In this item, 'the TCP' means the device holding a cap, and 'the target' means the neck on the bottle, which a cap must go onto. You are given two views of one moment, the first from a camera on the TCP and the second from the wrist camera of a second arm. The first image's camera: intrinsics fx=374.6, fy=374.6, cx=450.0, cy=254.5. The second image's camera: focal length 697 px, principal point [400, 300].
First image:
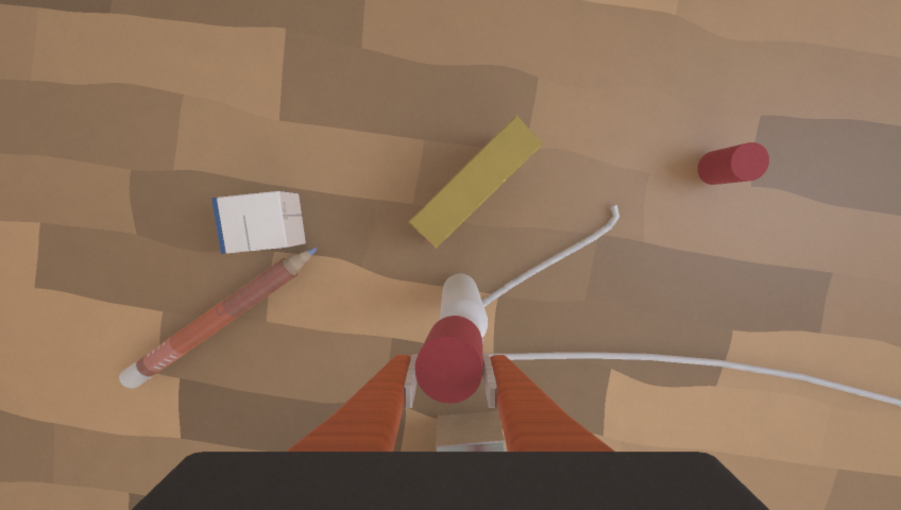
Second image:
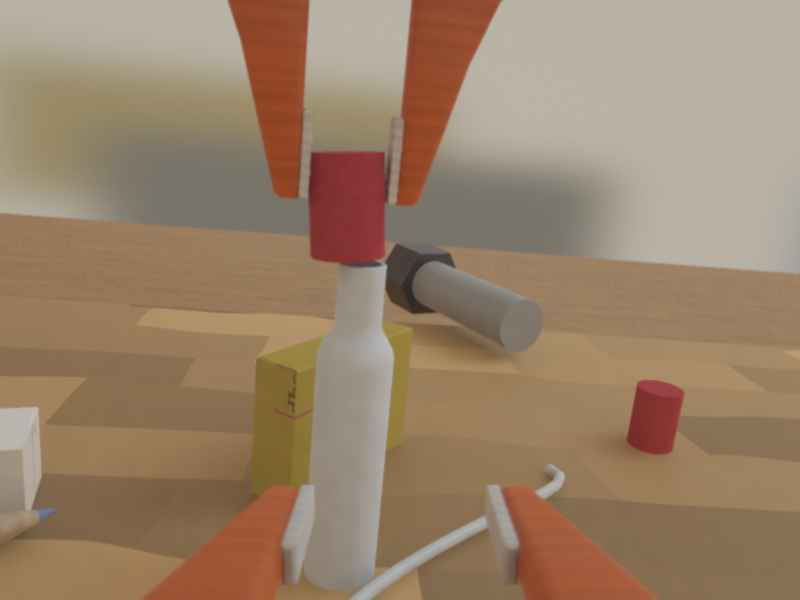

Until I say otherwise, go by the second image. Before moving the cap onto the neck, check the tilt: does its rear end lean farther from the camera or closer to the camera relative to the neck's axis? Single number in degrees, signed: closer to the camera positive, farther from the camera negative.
-2
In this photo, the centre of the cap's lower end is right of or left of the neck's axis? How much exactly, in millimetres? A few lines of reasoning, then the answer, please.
Leading end at [347, 256], neck at [362, 263]
Gap along the axis ≈ 1.3 mm
Pushed straight on, it lands at [347, 261]
Its miss has a component of 15.3 px left
Scale that way ≈ 4.15 px/mm
Offset = 15.3 / 4.15 = 3.7 mm
Answer: left, 3.7 mm
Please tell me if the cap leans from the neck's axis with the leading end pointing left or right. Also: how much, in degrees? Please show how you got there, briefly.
Leading end at [347, 256]
20 mm back along its center line: [346, 172]
If it were straight, that would be at [353, 172]
The difference has a component of 7.6 px left
At about 4.29 px/mm, that's 7.6 / 4.29 = 1.8 mm
Its rear end leans asin(1.8 / 20) = 5° that way, so its leading end points right
Answer: right, 5°
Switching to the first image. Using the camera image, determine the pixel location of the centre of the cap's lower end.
[455, 342]
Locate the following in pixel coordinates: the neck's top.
[465, 343]
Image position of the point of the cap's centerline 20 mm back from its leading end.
[449, 364]
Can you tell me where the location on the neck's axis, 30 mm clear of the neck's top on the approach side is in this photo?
[470, 384]
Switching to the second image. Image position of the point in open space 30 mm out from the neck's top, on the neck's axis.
[372, 135]
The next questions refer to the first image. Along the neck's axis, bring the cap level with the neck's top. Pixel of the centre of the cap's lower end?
[455, 341]
